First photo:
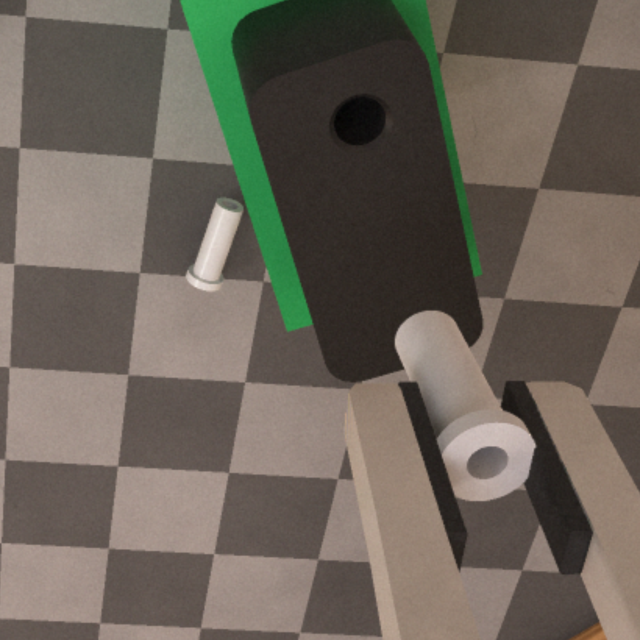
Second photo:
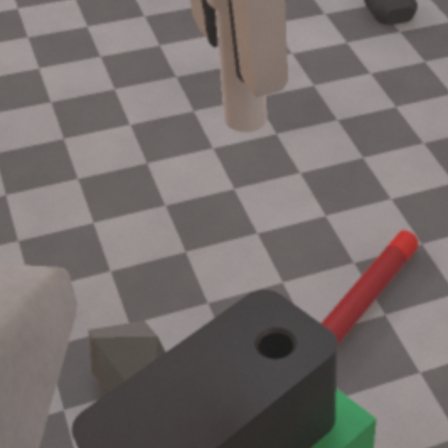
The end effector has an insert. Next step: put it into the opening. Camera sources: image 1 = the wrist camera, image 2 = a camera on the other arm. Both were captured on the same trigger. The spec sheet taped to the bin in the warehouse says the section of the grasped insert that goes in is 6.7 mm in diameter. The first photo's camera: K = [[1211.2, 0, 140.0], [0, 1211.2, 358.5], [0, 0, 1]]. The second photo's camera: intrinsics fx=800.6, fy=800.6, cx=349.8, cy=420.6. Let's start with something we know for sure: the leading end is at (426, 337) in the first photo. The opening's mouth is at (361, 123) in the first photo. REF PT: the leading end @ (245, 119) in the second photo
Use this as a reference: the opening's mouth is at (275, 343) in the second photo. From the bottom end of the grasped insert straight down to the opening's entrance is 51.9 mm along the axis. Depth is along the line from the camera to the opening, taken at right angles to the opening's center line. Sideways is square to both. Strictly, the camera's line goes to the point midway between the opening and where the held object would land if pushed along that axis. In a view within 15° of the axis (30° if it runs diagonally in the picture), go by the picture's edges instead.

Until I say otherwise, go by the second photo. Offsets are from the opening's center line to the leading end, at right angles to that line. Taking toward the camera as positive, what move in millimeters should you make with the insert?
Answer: 1.6 mm
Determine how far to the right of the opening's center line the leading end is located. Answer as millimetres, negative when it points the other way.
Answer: -2.2
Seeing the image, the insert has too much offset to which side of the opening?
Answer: The left
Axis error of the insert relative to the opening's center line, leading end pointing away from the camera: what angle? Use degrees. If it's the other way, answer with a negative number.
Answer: 1.4
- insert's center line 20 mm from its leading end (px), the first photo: (483, 454)
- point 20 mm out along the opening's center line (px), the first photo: (389, 188)
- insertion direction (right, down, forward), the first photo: [-0.03, -0.57, 0.82]
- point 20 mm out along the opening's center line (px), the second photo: (270, 273)
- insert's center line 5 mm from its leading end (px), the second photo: (243, 90)
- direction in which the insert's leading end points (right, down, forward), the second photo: [-0.06, 0.56, 0.82]
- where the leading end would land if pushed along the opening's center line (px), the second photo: (264, 338)
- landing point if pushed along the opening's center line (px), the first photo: (343, 133)
